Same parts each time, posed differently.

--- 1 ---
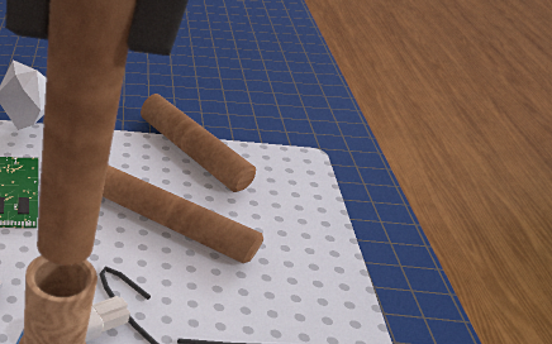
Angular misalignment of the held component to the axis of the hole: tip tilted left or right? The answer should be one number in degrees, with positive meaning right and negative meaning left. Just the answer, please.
0
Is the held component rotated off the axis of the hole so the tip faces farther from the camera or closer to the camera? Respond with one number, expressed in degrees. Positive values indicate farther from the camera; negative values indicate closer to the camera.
0
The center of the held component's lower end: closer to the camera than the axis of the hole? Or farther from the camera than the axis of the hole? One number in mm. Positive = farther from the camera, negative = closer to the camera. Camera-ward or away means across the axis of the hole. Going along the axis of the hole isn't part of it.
0.0

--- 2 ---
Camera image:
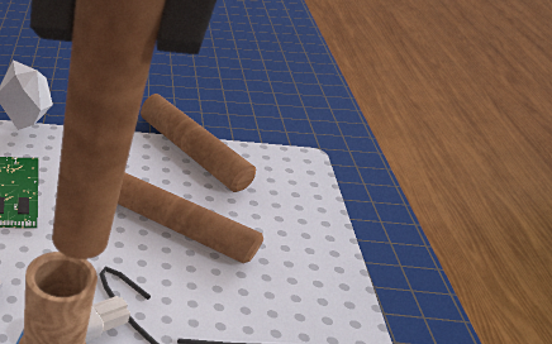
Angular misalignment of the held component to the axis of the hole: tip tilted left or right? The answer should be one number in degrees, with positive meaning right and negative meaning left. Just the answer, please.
-1
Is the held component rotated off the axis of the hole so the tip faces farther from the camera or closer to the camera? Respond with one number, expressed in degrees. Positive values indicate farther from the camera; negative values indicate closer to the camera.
4
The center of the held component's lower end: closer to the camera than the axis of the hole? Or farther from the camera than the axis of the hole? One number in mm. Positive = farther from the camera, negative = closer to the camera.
2.5

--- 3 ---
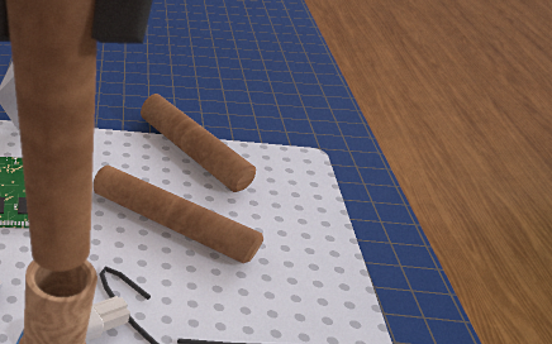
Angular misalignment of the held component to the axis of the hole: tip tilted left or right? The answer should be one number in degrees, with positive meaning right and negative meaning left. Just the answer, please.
6
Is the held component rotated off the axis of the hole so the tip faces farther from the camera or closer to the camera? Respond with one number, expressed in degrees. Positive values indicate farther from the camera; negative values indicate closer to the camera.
2
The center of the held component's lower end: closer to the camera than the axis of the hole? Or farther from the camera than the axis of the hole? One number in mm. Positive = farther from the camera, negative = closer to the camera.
-6.0

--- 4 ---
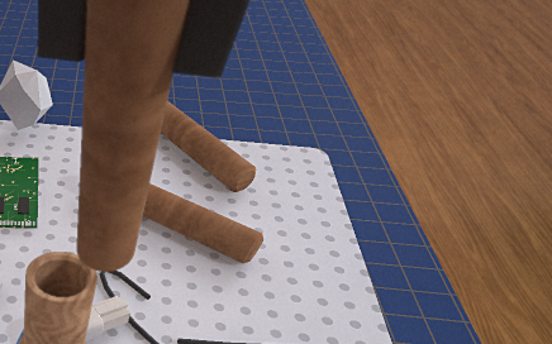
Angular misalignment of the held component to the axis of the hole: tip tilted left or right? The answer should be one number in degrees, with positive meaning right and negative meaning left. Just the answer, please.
3
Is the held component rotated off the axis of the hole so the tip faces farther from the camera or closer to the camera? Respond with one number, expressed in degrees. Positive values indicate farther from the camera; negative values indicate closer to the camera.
11
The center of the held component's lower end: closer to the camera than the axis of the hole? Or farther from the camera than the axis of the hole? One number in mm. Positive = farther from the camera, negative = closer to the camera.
-1.5

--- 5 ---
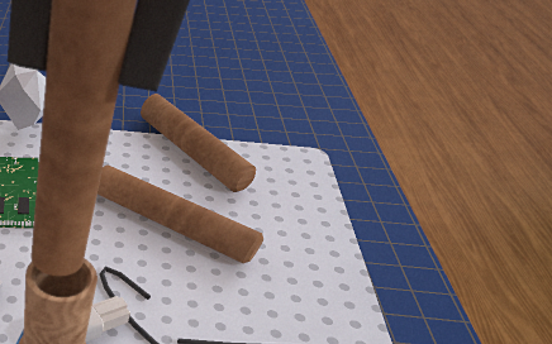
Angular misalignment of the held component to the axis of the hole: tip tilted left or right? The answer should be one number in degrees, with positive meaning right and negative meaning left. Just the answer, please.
-2
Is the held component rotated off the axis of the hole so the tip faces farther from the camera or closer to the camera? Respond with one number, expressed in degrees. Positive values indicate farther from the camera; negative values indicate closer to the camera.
0
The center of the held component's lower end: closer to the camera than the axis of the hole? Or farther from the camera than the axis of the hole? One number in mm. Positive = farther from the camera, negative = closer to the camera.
3.9

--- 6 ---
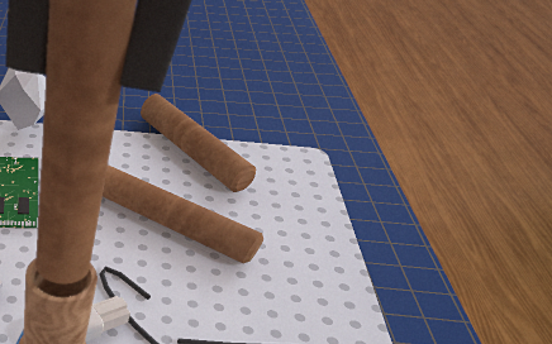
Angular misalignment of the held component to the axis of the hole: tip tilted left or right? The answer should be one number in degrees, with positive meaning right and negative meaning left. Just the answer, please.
0
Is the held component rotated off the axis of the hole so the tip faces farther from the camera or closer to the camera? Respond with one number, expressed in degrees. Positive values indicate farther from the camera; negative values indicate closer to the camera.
0
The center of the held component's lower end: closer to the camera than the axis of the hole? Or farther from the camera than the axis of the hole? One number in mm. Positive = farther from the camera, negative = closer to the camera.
-0.3

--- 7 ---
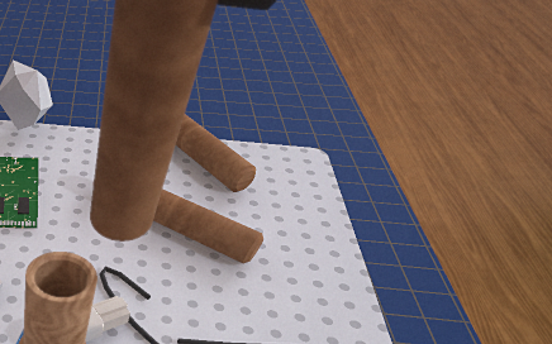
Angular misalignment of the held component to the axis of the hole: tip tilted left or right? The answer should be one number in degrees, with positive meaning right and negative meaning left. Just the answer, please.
1
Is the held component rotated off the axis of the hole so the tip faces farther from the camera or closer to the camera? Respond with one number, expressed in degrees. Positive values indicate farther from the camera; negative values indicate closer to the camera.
12
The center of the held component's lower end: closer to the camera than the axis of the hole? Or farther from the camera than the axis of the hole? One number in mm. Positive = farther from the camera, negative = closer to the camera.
-1.7

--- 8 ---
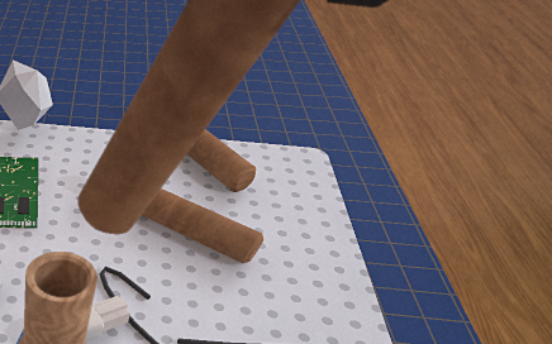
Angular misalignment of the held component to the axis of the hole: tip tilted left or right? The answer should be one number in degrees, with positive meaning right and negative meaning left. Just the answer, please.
-19
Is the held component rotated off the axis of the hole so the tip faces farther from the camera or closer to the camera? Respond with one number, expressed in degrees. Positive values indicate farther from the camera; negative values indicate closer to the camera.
4
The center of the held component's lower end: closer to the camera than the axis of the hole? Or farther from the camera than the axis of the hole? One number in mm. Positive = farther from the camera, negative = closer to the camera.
-1.9
